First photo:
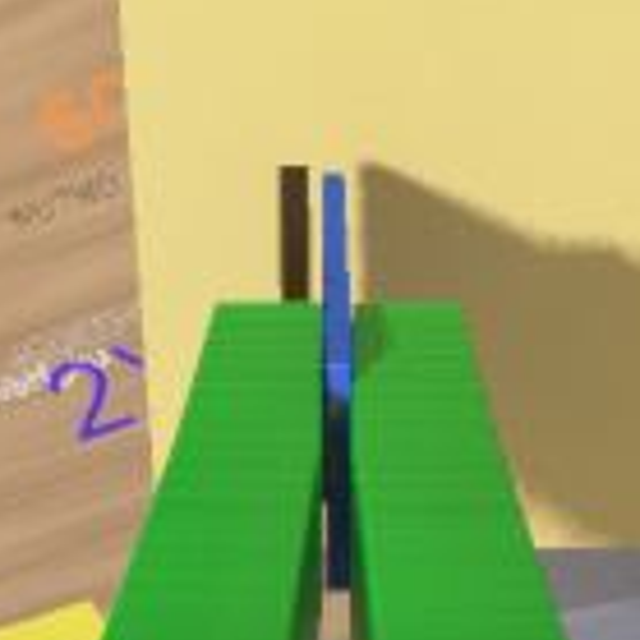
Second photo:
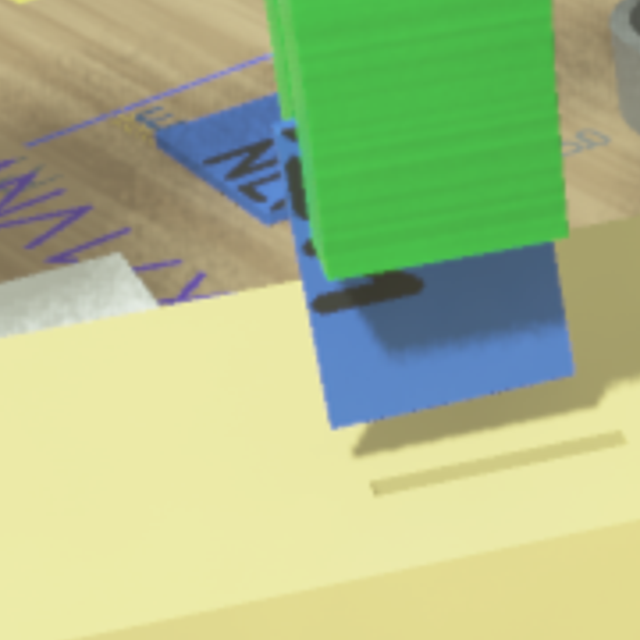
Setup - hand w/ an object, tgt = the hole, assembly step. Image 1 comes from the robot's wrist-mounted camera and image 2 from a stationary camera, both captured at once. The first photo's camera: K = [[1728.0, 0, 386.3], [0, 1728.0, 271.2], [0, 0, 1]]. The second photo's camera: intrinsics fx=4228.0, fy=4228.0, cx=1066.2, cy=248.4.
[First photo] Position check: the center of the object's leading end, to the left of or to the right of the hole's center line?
right

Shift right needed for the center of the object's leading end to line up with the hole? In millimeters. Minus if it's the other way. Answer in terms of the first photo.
-3.8

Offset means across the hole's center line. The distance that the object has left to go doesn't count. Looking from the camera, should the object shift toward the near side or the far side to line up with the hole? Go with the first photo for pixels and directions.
Far side

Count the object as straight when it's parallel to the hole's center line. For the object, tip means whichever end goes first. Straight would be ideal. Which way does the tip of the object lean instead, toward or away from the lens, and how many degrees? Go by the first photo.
Away from the lens, 2°

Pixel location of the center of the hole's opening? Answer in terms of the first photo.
[294, 272]

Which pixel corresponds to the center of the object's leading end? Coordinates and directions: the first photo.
[332, 278]

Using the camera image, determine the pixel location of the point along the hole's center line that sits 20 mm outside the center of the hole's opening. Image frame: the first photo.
[290, 392]

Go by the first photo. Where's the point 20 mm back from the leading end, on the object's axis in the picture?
[335, 398]

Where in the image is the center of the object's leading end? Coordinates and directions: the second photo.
[452, 399]

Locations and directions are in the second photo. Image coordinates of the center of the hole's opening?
[499, 462]

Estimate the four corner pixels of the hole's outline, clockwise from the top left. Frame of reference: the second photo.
[368, 481], [621, 429], [628, 444], [374, 496]

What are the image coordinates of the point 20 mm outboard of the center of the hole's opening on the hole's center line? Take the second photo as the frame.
[475, 280]

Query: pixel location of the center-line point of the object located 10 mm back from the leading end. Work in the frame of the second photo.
[436, 308]

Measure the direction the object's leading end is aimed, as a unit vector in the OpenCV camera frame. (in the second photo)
[0.09, 0.89, 0.45]

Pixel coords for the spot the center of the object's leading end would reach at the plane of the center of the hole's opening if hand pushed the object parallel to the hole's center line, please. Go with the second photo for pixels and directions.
[459, 451]

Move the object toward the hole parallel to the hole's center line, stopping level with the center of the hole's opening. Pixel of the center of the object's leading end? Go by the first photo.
[332, 246]

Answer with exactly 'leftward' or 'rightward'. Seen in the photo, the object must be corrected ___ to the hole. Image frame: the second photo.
rightward

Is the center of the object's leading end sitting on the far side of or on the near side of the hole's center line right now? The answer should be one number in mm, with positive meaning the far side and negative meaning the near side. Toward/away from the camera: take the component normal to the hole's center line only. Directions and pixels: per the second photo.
+3.4
